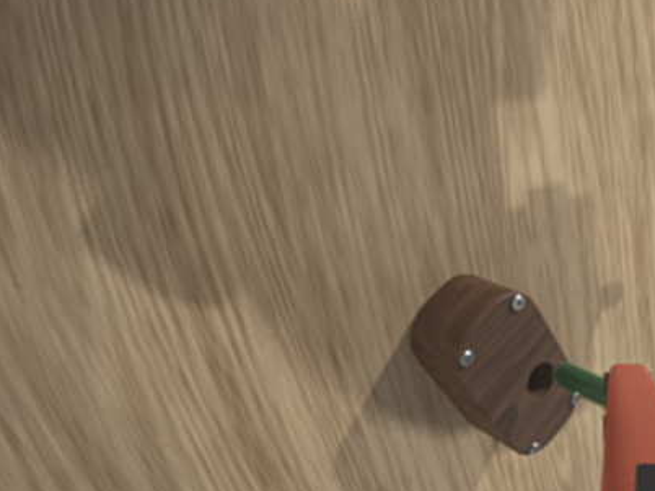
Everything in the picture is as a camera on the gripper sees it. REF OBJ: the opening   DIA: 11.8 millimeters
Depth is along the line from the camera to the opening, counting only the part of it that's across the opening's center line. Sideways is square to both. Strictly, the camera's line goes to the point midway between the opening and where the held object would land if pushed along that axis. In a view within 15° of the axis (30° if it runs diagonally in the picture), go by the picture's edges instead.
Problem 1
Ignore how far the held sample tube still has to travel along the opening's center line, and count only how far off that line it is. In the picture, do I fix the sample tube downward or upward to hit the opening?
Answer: Fix it downward in the picture.
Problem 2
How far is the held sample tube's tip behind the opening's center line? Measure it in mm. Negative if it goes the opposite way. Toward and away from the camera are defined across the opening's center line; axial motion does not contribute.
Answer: -4.7
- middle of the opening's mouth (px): (541, 380)
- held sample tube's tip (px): (556, 371)
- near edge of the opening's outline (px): (529, 374)
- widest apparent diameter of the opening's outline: 38 px
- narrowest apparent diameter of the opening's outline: 25 px
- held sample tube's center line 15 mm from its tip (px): (594, 388)
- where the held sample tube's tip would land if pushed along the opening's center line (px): (538, 362)
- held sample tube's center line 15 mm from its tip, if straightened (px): (594, 388)
